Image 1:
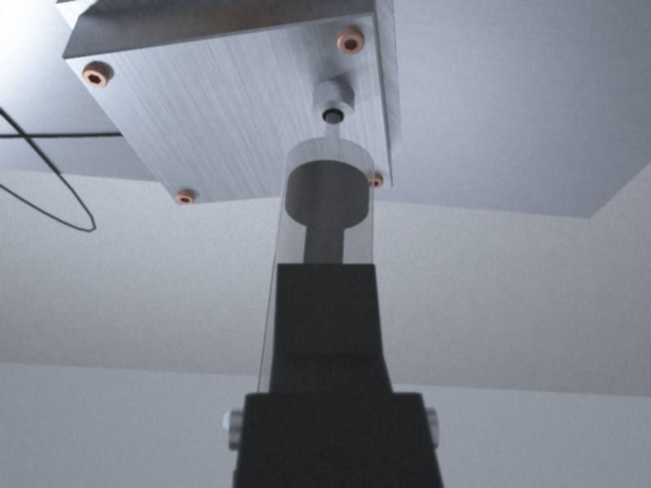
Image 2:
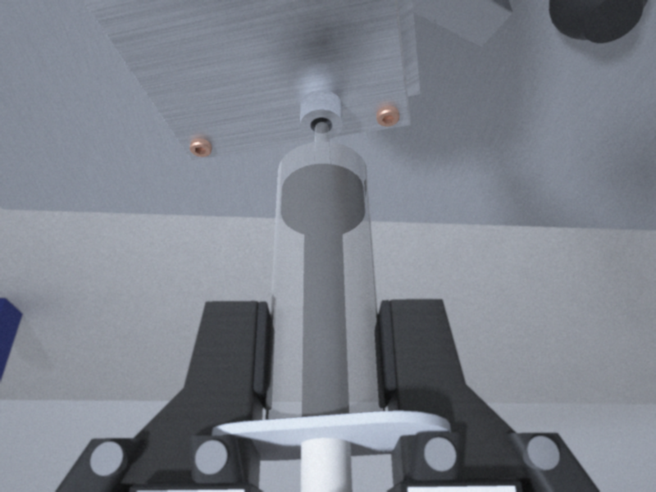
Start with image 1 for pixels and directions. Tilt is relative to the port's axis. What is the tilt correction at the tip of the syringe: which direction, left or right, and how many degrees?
Left, 2°

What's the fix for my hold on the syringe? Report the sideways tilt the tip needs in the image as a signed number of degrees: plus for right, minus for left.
-2°
